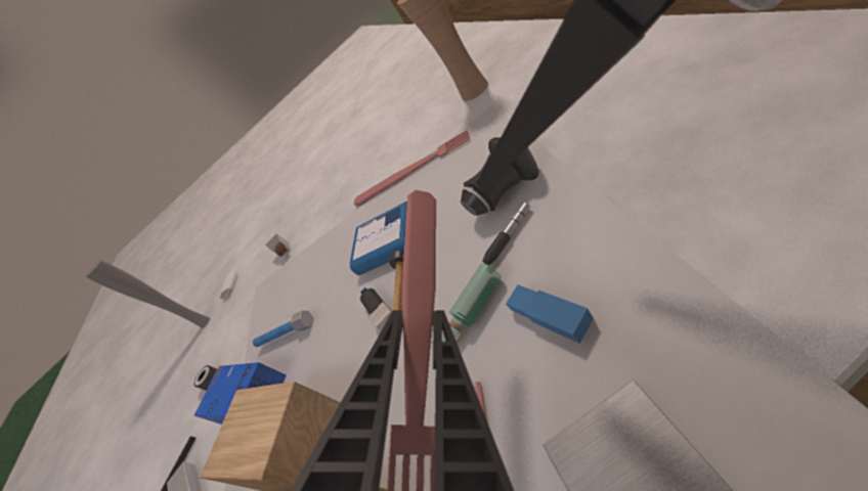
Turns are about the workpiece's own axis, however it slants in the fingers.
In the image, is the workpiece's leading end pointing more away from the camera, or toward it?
away

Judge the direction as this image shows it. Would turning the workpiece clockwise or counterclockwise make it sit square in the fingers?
counterclockwise
